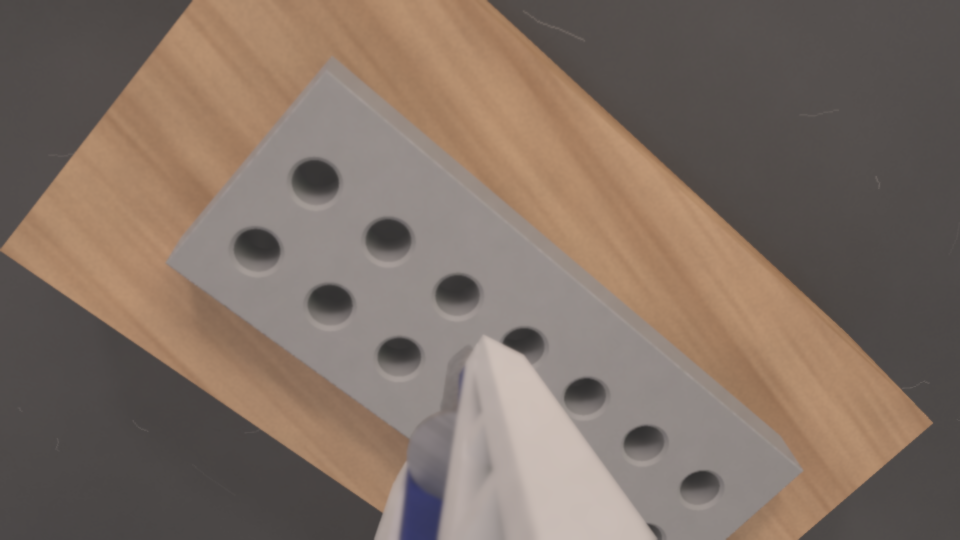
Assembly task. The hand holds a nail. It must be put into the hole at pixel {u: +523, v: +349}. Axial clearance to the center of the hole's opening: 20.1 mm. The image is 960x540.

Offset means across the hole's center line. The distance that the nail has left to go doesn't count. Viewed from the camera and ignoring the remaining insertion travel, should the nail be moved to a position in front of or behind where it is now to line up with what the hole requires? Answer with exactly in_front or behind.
behind

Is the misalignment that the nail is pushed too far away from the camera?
No

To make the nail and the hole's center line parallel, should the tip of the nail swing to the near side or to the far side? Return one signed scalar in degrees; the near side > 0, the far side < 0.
5

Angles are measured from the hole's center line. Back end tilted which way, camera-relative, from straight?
Toward the camera.

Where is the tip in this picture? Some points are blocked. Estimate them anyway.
[468, 347]

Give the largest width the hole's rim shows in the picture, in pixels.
44

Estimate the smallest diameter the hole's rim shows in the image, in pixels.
39

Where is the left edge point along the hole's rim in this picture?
[502, 353]

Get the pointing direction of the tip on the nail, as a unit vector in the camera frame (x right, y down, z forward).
[0.03, -0.32, 0.95]

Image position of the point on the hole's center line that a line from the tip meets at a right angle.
[536, 402]

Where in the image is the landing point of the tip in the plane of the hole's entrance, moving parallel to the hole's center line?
[461, 298]
